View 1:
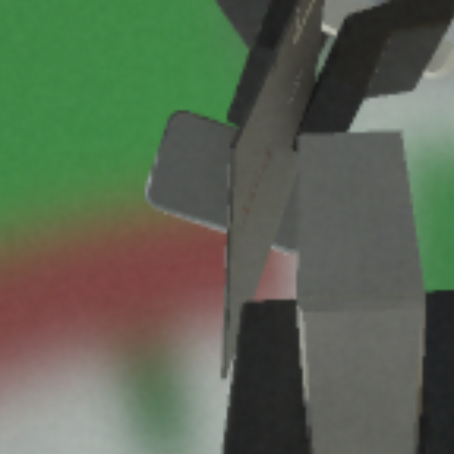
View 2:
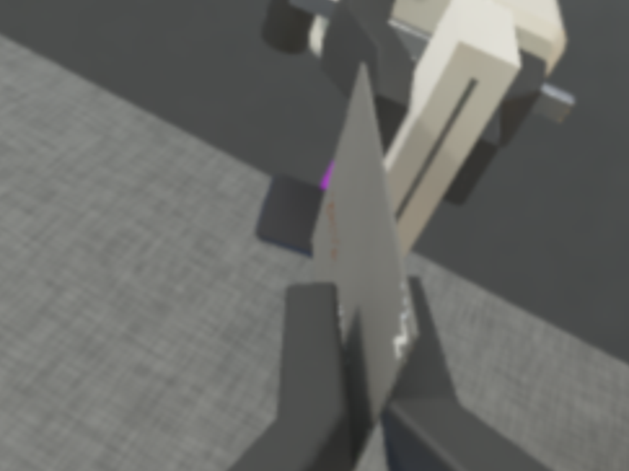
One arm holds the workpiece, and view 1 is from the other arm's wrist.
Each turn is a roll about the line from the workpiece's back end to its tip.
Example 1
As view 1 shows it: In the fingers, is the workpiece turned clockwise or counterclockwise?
Counterclockwise
